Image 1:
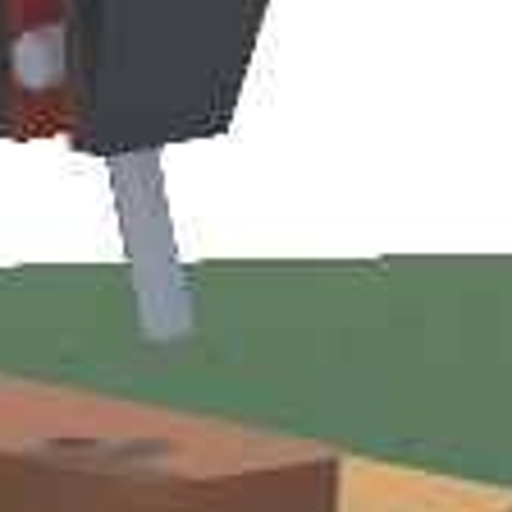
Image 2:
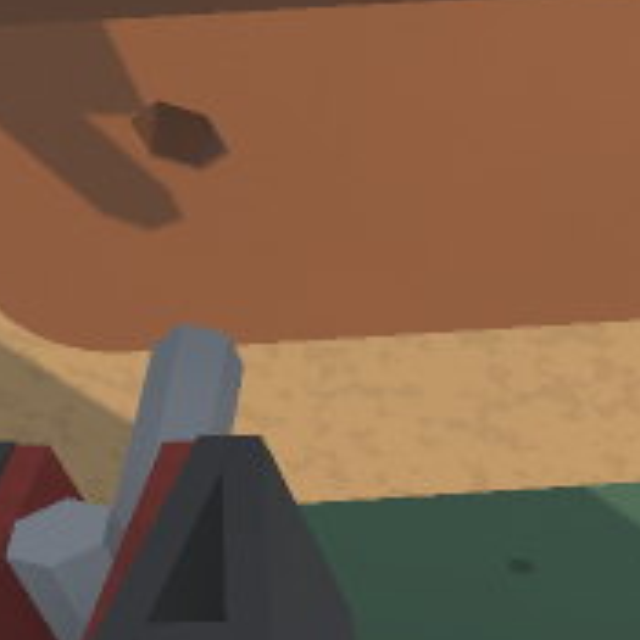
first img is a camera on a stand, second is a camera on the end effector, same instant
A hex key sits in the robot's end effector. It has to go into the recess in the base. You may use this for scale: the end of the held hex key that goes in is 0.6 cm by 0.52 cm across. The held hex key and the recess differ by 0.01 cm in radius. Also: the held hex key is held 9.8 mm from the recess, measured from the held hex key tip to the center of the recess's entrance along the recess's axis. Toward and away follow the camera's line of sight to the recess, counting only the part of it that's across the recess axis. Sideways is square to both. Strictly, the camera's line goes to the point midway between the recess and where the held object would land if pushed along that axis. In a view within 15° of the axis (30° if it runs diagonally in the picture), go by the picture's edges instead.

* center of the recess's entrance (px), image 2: (177, 137)
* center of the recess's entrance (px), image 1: (74, 441)
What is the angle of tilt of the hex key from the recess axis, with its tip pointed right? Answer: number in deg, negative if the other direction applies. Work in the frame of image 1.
13
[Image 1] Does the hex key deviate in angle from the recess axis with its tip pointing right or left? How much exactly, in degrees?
13° right
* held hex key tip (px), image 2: (199, 352)
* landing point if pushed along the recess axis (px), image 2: (231, 256)
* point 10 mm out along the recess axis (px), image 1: (77, 344)
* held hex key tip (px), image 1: (167, 338)
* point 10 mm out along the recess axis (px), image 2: (140, 237)
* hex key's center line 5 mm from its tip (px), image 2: (190, 395)
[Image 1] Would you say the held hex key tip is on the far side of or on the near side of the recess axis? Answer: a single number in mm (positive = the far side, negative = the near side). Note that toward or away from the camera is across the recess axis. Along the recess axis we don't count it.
7.3
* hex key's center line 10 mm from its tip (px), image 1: (149, 243)
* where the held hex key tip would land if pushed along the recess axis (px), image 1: (163, 431)
